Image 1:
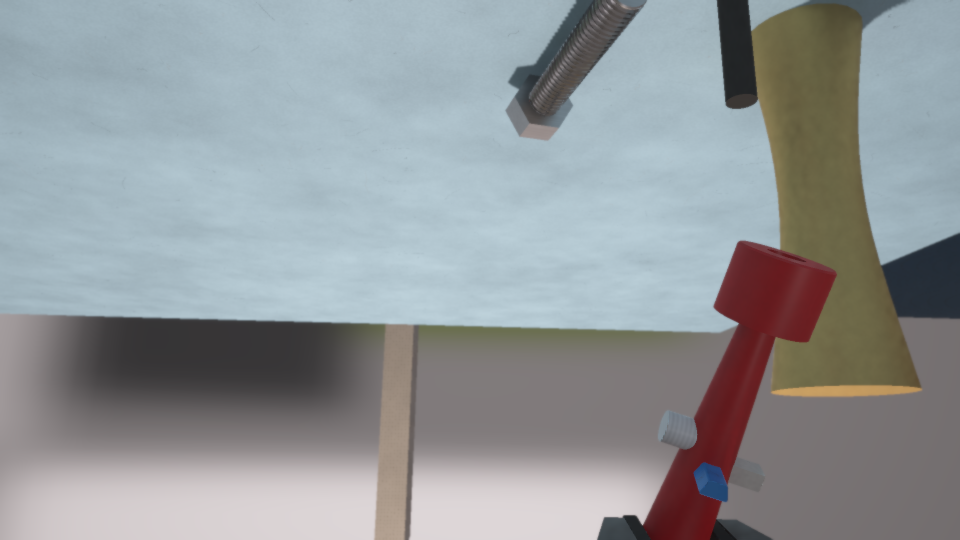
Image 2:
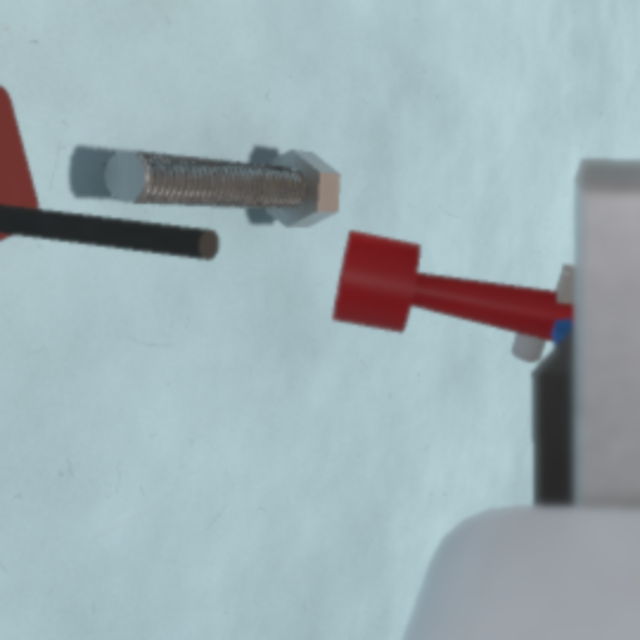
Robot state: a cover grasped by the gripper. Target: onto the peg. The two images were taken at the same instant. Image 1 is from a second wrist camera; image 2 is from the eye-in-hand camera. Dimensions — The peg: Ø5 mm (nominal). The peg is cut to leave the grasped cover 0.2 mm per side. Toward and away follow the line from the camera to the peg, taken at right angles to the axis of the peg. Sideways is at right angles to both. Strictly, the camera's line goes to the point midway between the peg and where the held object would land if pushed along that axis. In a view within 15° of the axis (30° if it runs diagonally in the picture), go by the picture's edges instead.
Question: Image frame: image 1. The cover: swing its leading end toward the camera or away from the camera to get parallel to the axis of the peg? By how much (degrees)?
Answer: Away, 21°

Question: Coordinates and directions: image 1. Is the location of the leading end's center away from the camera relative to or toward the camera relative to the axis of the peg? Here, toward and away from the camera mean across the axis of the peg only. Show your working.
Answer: Image 1: leading end at (786, 255), peg at (741, 101)
Image 2: leading end at (340, 274), peg at (209, 244)
Let g be the gap along the axis, d the offset away from image 1's camera, and s the offset to the right in image 1
s ≈ 4.3 mm
In image 1 it looks 22.3 mm out along the axis: 0.89 g + 0.46 d - 0.01 s = 22.3
In image 2 it looks 2.0 mm across the axis (down is positive): -0.7 d - 0.71 s = 2.0
Solving: g = 28.8 mm, d = -7.2 mm
Final answer: Toward

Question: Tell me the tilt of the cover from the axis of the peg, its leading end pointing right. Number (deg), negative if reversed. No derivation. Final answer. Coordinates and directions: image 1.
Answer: +25
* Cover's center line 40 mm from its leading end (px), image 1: (690, 496)
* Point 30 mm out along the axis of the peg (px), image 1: (757, 277)
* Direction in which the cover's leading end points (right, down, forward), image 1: [0.27, -0.93, -0.23]
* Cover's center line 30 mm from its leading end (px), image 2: (536, 312)
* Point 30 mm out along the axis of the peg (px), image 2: (376, 265)
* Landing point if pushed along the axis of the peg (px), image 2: (173, 253)
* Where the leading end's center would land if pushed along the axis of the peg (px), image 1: (768, 74)

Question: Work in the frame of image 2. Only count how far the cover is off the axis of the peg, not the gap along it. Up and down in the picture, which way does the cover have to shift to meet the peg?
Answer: Up

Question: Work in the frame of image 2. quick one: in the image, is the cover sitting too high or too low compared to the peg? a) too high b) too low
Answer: b
